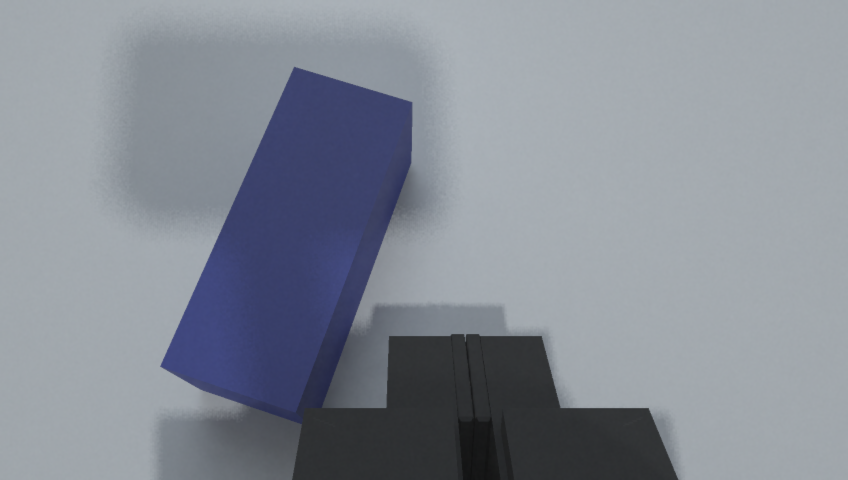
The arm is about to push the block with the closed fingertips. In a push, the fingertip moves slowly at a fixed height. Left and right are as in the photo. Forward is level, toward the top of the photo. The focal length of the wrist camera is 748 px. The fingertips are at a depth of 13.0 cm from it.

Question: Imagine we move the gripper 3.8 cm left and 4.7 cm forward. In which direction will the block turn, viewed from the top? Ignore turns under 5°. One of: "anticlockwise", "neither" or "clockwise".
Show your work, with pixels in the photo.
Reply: The push goes from [462, 377] to [264, 134].
In the photo, it goes mostly up.
The center of mass is at [304, 249].
The push's line passes right of the center of mass.
Pushing up, right of the center of mass, turns it counterclockwise.
Answer: anticlockwise
